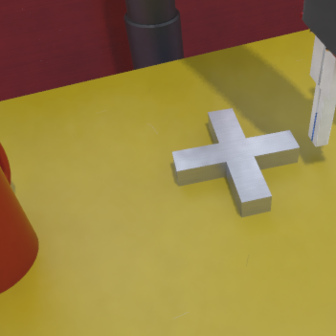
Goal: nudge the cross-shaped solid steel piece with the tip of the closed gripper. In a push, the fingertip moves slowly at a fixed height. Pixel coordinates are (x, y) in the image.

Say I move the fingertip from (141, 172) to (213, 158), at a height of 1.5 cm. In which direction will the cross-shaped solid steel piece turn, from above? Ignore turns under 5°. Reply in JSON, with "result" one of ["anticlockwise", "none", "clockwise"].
{"result": "none"}
